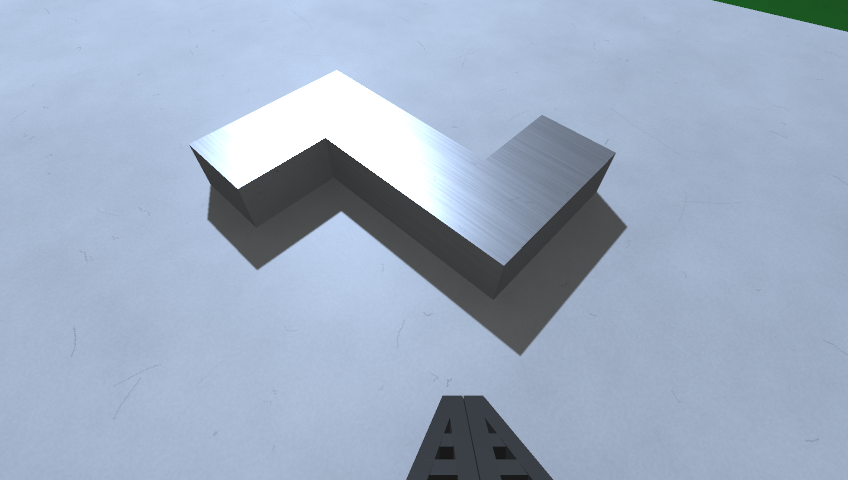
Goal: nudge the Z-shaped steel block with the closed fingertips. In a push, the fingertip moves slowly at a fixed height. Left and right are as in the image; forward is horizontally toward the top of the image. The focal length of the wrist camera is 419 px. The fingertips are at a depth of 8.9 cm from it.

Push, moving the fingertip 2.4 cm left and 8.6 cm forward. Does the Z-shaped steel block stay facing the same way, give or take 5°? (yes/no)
yes

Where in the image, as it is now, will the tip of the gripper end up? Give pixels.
(376, 153)

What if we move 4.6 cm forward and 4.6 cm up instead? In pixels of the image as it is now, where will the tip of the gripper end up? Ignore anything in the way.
(469, 110)

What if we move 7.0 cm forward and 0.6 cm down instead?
(448, 199)
